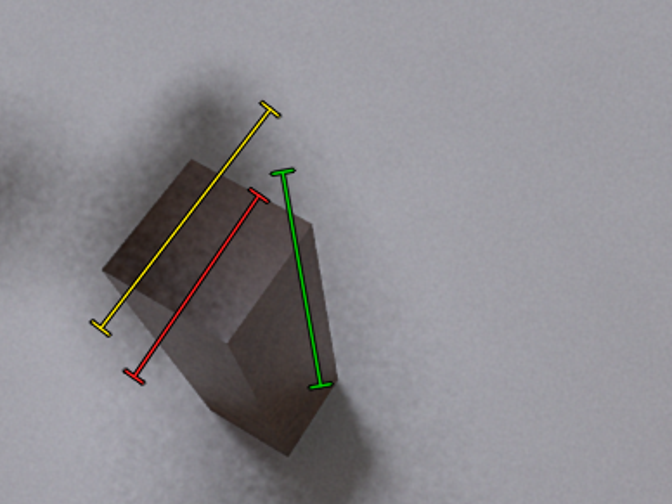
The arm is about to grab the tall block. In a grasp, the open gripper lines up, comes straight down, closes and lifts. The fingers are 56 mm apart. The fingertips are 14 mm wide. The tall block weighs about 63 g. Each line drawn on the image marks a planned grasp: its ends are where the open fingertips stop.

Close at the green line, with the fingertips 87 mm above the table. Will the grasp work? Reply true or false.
false
